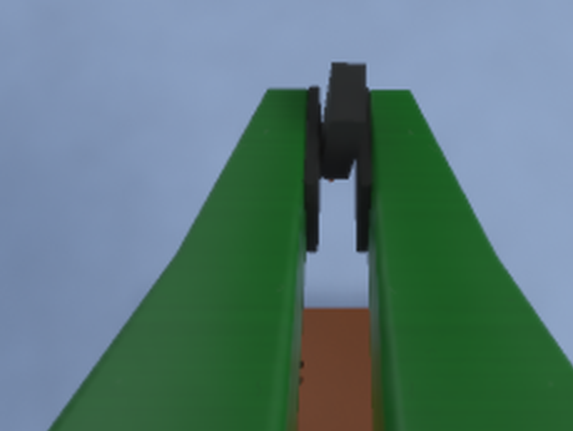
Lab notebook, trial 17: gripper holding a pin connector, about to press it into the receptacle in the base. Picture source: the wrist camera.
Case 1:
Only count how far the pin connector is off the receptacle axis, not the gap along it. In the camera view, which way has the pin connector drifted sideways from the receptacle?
To the right
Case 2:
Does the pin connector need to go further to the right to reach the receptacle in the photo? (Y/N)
N
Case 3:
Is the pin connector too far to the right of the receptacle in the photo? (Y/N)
Y
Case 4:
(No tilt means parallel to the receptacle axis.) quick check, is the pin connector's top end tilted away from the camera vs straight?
no
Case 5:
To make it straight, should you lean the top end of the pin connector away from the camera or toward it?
away
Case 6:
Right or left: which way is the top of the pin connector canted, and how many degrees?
Right, 3.4 degrees
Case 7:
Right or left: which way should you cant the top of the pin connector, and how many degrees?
Left, 3.4 degrees
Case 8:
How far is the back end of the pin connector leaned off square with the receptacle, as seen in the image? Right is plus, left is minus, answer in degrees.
3.4°
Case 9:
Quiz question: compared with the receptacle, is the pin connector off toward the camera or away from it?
Toward it
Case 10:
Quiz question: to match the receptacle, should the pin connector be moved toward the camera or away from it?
Away from it
